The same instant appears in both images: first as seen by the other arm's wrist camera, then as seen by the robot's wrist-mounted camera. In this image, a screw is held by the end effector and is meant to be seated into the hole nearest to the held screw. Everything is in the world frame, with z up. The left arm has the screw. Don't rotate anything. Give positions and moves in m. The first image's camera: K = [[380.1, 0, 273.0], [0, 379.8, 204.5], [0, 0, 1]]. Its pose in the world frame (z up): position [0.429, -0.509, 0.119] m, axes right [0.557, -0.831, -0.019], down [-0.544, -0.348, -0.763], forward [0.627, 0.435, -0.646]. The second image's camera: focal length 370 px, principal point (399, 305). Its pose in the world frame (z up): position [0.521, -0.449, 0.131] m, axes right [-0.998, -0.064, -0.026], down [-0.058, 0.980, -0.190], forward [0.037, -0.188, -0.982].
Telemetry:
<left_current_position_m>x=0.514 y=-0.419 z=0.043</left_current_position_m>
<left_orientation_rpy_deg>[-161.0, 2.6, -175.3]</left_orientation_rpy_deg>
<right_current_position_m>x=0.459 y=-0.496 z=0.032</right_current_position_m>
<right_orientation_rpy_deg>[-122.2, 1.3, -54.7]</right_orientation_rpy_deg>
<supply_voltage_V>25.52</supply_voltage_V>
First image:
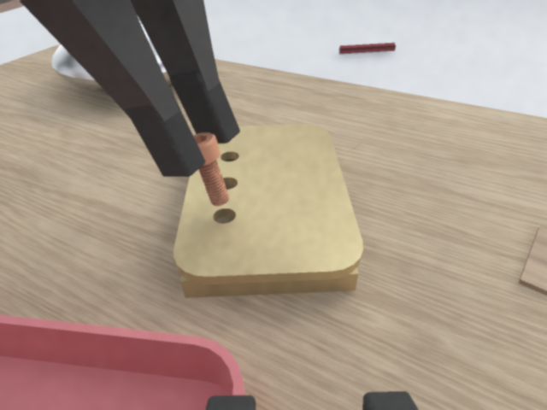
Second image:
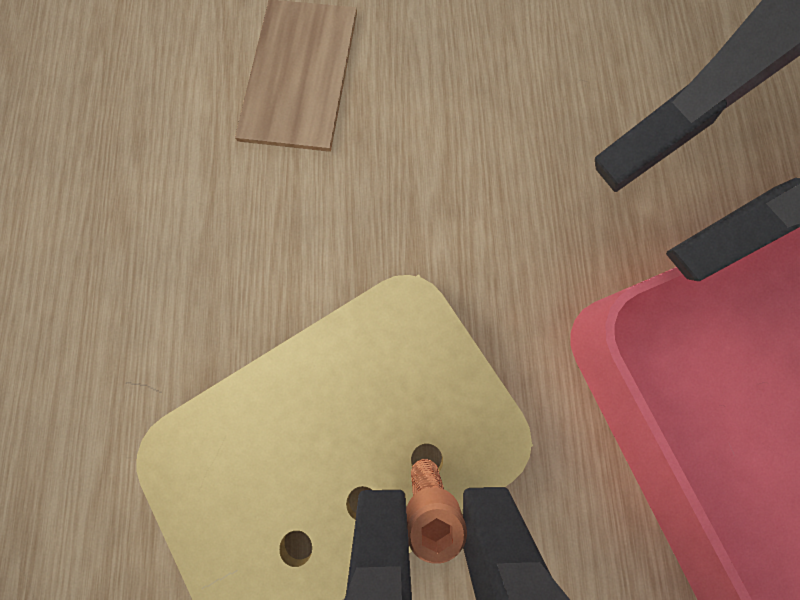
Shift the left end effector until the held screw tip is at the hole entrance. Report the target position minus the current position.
x=-0.001 y=-0.002 z=-0.007

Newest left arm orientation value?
[-161.0, 2.6, -175.3]

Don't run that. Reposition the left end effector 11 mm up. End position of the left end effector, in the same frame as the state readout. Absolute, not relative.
x=0.514 y=-0.419 z=0.054
